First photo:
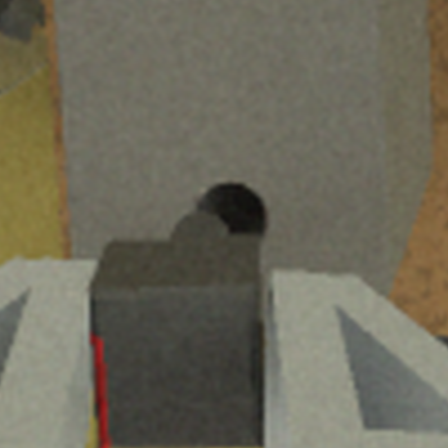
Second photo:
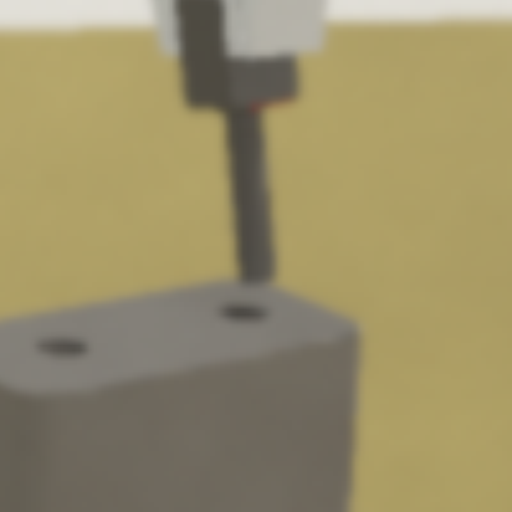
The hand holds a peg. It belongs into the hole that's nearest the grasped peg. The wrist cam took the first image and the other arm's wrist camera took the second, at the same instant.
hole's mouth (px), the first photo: (230, 219)
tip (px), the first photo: (200, 241)
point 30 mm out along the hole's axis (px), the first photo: (136, 348)
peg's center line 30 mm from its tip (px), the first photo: (177, 359)
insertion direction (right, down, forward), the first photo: [0.27, -0.21, 0.94]
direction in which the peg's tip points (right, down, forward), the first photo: [0.12, -0.16, 0.98]
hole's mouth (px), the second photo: (244, 311)
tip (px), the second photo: (257, 279)
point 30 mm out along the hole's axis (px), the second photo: (254, 43)
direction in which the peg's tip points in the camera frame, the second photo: [0.11, 0.99, 0.09]
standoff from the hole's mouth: 4.0 mm
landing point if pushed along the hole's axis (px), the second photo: (256, 314)
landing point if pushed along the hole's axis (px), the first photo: (211, 227)
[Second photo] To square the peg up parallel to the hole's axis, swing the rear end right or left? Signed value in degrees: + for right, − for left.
7
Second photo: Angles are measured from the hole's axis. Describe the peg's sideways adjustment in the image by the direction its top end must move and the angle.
Right, 7°
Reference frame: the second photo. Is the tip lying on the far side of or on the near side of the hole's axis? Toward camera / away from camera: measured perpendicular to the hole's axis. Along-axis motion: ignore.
near side
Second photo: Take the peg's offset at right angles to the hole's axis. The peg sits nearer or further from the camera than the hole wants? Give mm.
Nearer, 0.7 mm.
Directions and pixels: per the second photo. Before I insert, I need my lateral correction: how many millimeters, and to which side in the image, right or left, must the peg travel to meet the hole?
1.3 mm, left
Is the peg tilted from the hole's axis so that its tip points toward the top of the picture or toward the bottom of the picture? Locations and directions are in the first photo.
down
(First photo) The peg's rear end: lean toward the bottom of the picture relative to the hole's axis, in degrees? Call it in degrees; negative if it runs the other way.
-3
